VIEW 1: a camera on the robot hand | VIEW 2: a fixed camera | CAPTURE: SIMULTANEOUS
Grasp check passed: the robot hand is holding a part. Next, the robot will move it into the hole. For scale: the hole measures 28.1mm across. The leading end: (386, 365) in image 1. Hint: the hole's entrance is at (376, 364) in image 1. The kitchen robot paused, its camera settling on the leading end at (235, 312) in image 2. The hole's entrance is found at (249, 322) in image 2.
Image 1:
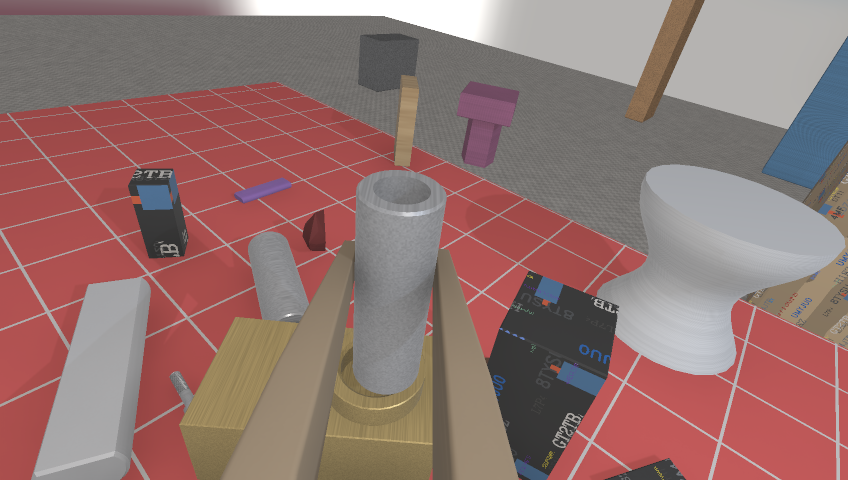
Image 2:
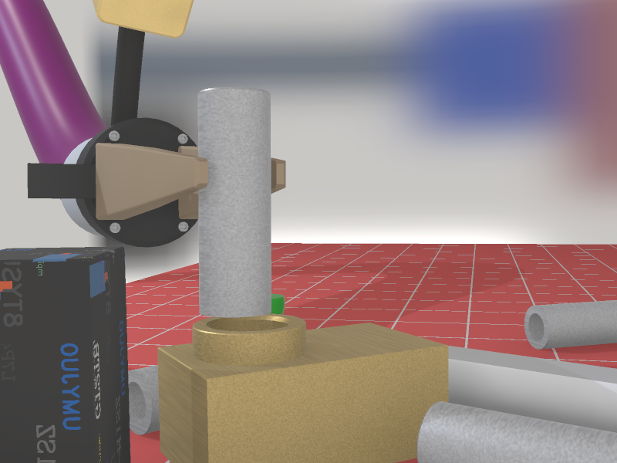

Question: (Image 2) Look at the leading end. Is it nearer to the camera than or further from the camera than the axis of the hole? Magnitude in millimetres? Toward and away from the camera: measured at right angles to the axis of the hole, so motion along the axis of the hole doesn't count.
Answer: 1.6 mm further
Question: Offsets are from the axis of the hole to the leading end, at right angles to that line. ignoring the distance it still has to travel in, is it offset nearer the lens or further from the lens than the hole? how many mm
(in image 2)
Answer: further from the lens, 1.6 mm
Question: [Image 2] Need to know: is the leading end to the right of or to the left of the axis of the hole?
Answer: left
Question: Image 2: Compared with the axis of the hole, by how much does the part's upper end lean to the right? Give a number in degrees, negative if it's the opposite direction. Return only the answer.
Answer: 1
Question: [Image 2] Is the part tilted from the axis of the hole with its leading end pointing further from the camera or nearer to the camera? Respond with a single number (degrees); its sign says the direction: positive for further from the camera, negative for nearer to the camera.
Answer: -1
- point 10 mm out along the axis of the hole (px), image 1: (378, 347)
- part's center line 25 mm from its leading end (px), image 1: (390, 321)
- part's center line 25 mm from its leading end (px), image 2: (235, 242)
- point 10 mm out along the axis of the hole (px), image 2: (249, 295)
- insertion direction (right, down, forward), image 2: [0.01, 1.00, 0.05]
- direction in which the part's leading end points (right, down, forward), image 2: [0.00, 1.00, 0.03]
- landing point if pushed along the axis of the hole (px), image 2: (235, 322)
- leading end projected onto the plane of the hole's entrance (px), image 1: (385, 371)
